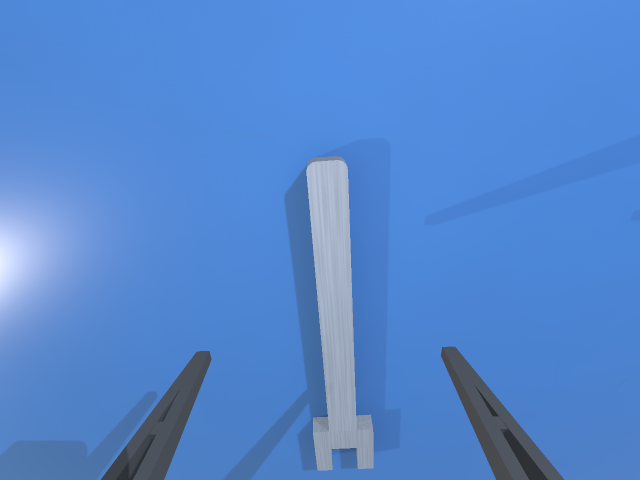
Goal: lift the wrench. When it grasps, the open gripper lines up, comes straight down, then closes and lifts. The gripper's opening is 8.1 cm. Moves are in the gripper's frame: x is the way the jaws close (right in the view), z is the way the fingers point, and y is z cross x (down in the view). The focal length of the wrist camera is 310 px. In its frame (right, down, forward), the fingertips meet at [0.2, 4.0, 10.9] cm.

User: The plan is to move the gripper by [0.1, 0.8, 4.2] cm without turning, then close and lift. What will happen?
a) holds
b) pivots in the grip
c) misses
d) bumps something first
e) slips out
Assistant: a

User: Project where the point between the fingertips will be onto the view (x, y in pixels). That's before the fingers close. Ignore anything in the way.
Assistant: [326, 300]
